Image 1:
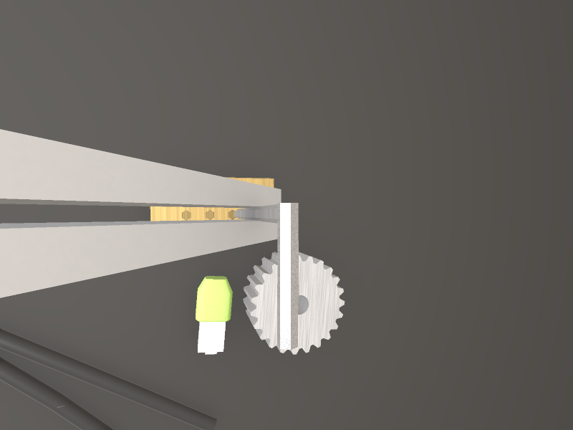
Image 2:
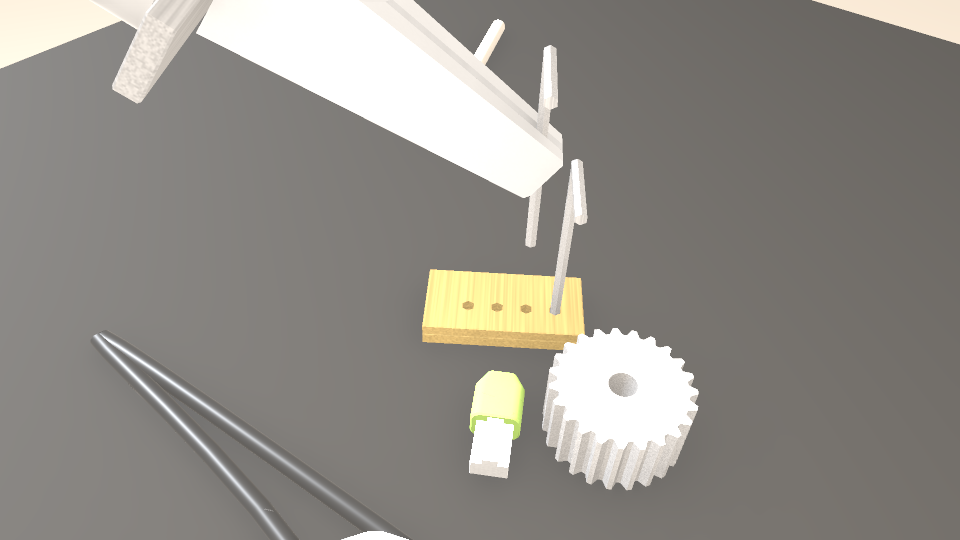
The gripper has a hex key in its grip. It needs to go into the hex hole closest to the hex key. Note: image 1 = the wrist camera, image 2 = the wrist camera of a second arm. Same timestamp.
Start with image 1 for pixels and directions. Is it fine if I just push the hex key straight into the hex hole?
Not yet. Move the hex key 1 mm to the right and 1 mm toward the bottom of the picture. Then guide it straight in.
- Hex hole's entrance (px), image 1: [232, 214]
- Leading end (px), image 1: [239, 213]
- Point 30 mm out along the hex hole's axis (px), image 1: [241, 215]
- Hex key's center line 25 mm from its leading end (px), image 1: [249, 213]
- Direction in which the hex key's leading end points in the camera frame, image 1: [-0.27, 0.00, 0.96]
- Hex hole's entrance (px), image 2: [526, 308]
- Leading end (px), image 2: [530, 244]
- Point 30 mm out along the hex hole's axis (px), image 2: [532, 247]
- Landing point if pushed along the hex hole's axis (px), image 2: [523, 307]
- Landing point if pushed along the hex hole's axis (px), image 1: [230, 213]
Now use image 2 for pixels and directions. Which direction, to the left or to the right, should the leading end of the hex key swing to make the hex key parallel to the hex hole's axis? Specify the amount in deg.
0°
